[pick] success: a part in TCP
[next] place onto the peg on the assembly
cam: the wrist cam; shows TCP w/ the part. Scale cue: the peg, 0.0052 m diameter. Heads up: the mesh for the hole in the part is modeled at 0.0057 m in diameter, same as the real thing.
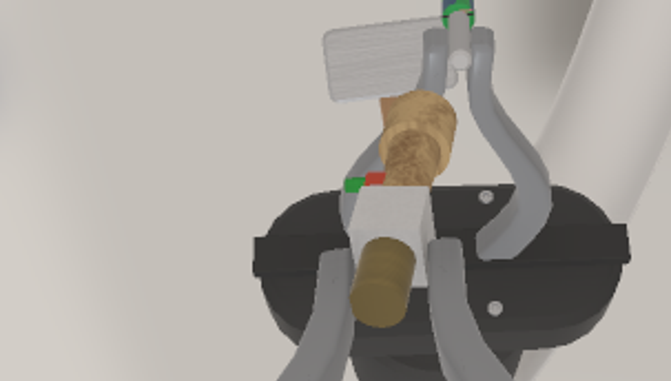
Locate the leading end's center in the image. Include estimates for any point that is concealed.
[422, 118]

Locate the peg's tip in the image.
[460, 61]

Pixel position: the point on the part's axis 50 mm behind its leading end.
[382, 281]

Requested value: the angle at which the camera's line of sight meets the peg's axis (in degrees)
24°

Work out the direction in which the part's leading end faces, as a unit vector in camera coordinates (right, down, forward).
[0.10, -0.67, 0.73]

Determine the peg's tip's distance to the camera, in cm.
22.9 cm

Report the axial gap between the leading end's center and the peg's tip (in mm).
25 mm

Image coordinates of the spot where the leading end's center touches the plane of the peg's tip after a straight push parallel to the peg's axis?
[424, 69]

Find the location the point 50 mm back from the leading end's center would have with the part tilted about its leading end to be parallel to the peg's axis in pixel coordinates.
[418, 259]

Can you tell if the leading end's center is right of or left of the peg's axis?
left

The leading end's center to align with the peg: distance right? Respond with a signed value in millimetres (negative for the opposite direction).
8

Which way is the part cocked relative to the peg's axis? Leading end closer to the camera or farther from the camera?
closer

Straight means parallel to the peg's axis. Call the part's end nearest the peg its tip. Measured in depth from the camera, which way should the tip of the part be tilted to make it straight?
Away from the camera

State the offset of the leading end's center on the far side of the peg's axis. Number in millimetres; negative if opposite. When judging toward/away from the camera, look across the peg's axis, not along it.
2

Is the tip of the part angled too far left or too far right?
Too far right

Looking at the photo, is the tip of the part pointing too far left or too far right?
It's pointing too far right.

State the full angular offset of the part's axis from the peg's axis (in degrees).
9°
